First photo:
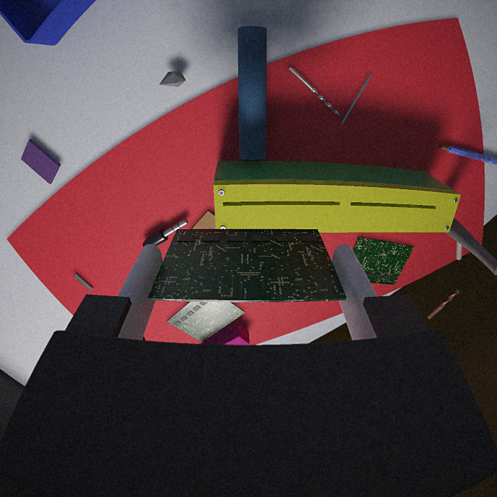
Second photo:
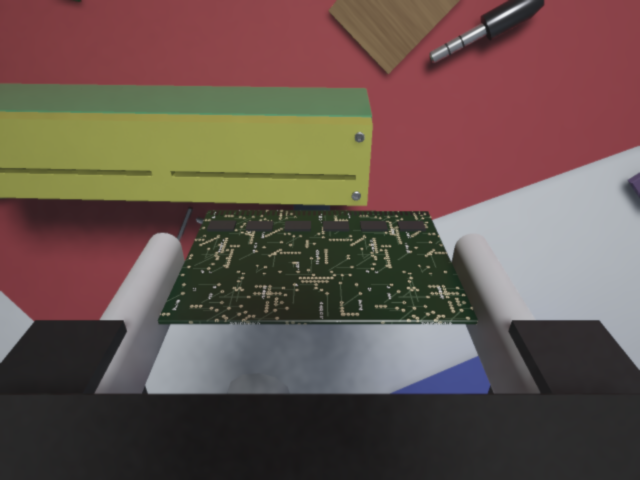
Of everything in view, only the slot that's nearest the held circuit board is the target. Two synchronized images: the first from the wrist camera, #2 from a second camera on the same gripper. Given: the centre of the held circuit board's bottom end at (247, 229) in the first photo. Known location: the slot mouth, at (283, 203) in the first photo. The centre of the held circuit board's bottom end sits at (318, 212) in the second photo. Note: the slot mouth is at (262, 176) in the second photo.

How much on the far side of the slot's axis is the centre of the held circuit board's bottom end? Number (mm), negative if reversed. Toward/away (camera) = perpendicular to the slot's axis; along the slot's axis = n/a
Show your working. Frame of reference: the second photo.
The second photo: leading end at (318, 212), slot at (262, 176)
The first photo: leading end at (247, 229), slot at (283, 203)
Let g be the gap along the axis, d the offset away from the second photo's camera, and s the offset to the right in the second photo
s ≈ 27.0 mm
In the second photo it looks 5.0 mm out along the axis: 0.44 g + 0.89 d - 0.14 s = 5.0
In the first photo it looks 6.6 mm out along the axis: 0.42 g - 0.71 d - 0.56 s = 6.6
Solving: g = 37.3 mm, d = -8.6 mm
Answer: -8.6
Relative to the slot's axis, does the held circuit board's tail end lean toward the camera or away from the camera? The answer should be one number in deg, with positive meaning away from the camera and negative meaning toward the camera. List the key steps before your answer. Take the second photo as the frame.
If it were straight, the held circuit board would be seen about 29° from end-on
It's seen about 29° from end-on
Its tail end leans 29 - 29 = 0°
Answer: 0
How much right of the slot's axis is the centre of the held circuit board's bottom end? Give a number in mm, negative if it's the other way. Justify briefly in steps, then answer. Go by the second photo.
Leading end at (318, 212), slot at (262, 176)
Gap along the axis ≈ 37.1 mm
Pushed straight in, it lands at (321, 174)
Its miss has a component of 57.3 px right
Scale that way ≈ 2.12 px/mm
Offset = 57.3 / 2.12 = 27.0 mm
Answer: 27.0
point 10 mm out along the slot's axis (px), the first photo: (285, 208)
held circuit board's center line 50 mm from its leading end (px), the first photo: (247, 282)
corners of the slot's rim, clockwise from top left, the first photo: (224, 202), (338, 201), (338, 205), (224, 205)
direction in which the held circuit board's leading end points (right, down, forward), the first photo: [0.00, -0.54, 0.84]
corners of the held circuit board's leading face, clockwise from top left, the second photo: (213, 210), (422, 210), (422, 214), (214, 213)
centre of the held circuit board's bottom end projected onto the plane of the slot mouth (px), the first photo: (245, 205)
